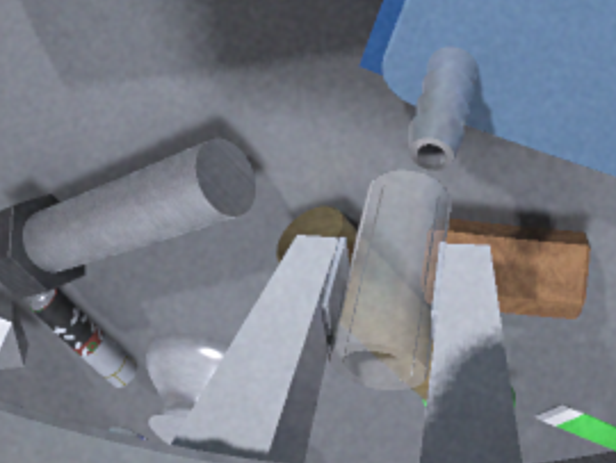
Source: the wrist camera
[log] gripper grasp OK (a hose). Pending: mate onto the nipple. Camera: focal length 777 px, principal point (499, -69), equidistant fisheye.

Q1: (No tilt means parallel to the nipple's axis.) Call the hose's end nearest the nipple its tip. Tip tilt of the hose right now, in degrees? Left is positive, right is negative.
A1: +3°
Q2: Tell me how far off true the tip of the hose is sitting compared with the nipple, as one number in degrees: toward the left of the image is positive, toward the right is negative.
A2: 3°
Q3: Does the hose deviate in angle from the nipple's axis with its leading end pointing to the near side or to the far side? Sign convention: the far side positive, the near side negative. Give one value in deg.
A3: -1
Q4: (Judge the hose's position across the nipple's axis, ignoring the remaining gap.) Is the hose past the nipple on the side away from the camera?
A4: Yes
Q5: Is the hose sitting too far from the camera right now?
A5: Yes
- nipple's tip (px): (431, 154)
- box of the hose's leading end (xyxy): [368, 169, 451, 223]
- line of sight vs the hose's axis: 50°
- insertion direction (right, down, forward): [0.10, -0.46, 0.88]
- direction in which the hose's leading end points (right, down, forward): [0.06, -0.49, 0.87]
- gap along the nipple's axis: 2.4 mm
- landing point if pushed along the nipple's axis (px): (412, 186)
